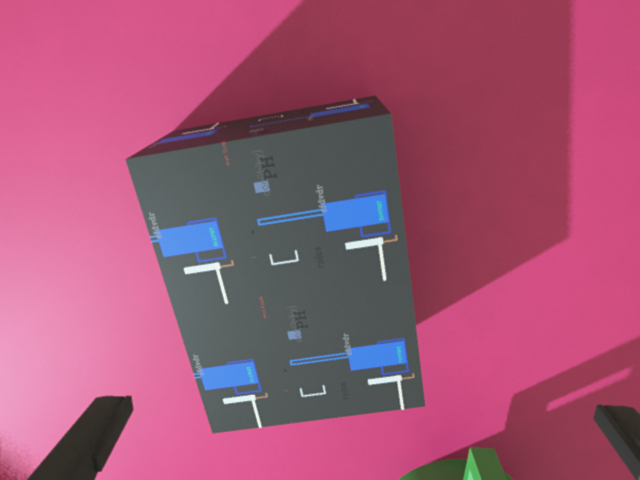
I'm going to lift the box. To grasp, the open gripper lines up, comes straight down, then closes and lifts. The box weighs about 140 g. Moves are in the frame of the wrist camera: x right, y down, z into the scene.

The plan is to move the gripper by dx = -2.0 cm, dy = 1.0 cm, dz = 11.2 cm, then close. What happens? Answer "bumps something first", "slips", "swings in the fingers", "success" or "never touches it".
success
